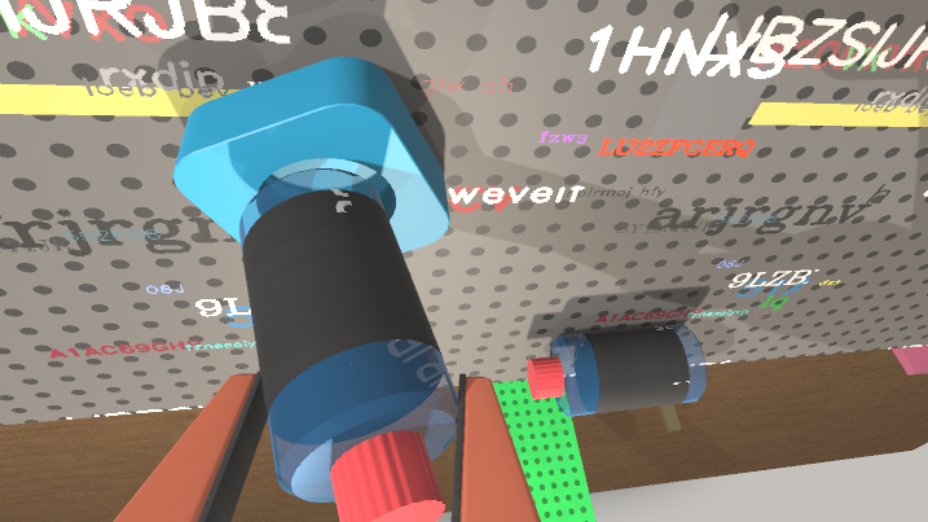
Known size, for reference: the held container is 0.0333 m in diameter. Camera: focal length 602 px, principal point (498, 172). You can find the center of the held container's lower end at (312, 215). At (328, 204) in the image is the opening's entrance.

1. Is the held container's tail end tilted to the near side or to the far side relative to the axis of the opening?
Near side

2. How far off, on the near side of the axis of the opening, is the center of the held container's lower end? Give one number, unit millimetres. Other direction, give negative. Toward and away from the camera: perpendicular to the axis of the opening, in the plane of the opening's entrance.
3.5

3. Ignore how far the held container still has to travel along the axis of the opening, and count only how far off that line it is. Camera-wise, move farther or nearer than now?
Farther

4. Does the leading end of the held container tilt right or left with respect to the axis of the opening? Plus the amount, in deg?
Left, 12.8°

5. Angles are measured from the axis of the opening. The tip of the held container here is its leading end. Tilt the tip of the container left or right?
Right

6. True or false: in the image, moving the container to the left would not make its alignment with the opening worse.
False
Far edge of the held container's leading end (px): (312, 256)
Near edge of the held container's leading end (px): (312, 170)
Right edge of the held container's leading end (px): (371, 208)
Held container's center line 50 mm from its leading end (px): (362, 398)
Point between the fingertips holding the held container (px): (364, 388)
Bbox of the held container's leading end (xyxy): [247, 169, 371, 257]
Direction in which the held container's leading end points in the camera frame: [-0.39, -0.64, 0.66]
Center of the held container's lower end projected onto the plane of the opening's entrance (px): (313, 195)
